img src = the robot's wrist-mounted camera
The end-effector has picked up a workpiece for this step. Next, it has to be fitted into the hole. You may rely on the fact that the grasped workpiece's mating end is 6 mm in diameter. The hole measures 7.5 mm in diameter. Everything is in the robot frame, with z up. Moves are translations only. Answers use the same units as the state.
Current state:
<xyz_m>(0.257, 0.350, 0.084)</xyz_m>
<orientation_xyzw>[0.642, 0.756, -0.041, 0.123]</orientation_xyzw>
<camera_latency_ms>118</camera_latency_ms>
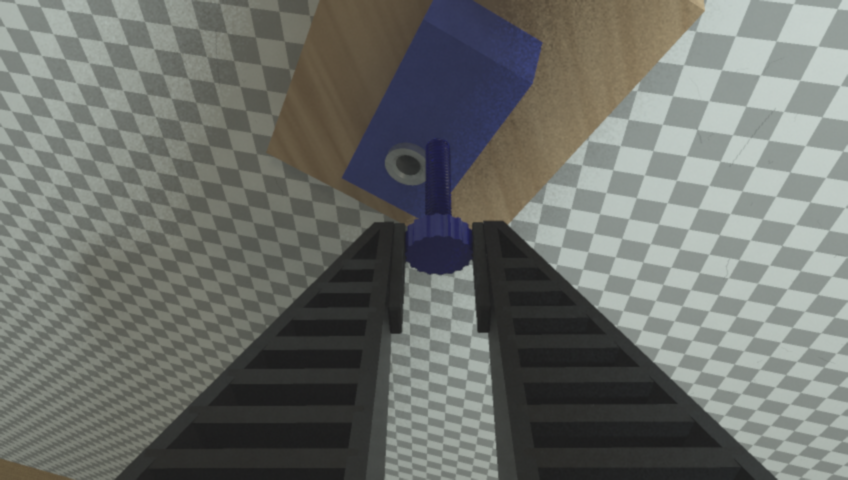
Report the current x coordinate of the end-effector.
0.257 m

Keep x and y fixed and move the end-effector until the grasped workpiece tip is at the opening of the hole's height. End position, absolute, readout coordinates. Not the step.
(0.257, 0.350, 0.067)

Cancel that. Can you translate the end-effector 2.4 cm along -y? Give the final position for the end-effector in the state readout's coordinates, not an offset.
(0.257, 0.326, 0.084)
